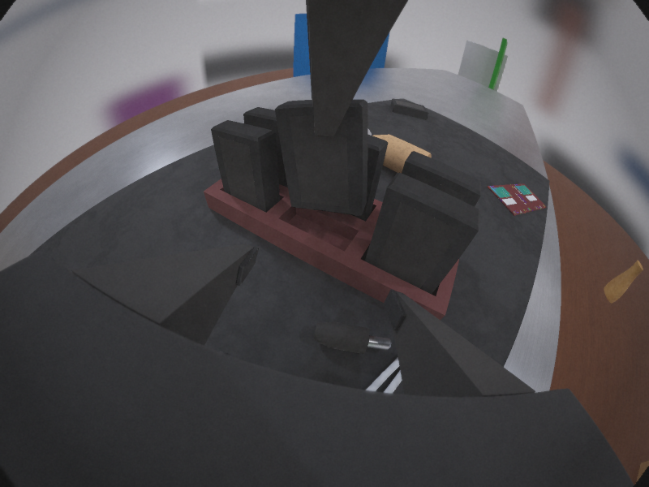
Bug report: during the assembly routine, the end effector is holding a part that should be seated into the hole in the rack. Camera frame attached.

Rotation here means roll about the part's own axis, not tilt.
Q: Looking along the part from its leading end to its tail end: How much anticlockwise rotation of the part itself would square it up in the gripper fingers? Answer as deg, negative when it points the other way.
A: -22
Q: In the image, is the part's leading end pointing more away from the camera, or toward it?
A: away
